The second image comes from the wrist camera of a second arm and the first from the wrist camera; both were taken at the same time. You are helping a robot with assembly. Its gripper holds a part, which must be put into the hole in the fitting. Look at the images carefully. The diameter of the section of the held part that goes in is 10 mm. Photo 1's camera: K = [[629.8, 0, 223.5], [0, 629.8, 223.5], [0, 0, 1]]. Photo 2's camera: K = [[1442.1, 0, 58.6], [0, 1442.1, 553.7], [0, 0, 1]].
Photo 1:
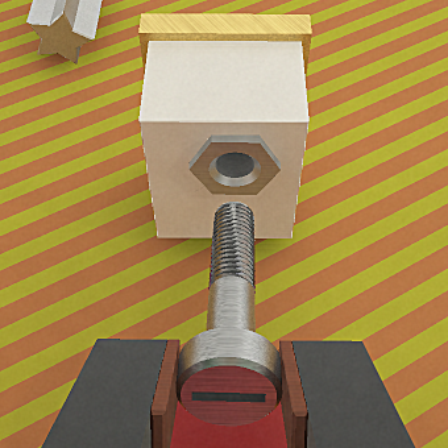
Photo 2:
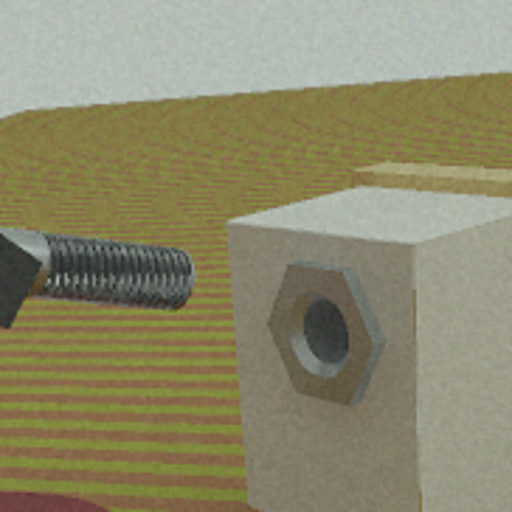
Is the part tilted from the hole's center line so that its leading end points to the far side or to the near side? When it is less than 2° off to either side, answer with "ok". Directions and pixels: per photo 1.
far side
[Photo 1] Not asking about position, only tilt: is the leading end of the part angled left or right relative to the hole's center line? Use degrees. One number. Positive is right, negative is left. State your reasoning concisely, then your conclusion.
Leading end at (234,216)
50 mm back along its center line: (229,382)
If it were straight, that would be at (233,421)
The difference has a component of 4.3 px left
At about 5.3 px/mm, that's 4.3 / 5.3 = 0.8 mm
Its back end leans asin(0.8 / 50) = 1° that way, so its leading end points right
Answer: +1
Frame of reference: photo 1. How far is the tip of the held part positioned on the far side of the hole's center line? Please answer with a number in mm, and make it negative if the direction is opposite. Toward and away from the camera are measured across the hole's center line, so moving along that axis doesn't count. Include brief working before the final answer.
Photo 1: leading end at (234,216), hole at (234,169)
Photo 2: leading end at (177,279), hole at (318,334)
Let g be the gap along the axis, d the offset away from photo 1's camera, and s the offset to the right in photo 1
s ≈ -0.2 mm
In photo 1 it looks 11.4 mm out along the axis: 0.76 g + 0.65 d = 11.4
In photo 2 it looks -14.9 mm across the axis (down is positive): 0.94 d + 0.33 s = -14.9
Solving: g = 28.5 mm, d = -15.8 mm
Answer: -15.8
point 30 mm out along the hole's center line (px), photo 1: (234,257)
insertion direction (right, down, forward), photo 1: [0.01, -0.81, 0.58]
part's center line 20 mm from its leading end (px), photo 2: (71,268)
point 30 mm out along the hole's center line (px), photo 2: (179,378)
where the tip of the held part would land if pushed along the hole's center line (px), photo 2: (311,242)
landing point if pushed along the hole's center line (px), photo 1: (234,131)
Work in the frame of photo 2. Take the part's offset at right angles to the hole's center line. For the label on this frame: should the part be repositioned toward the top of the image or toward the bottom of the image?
Bottom
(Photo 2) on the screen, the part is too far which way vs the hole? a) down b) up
b
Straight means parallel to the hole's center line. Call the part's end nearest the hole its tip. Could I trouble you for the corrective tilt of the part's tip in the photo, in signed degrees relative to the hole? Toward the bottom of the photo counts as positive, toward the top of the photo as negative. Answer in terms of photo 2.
-17°
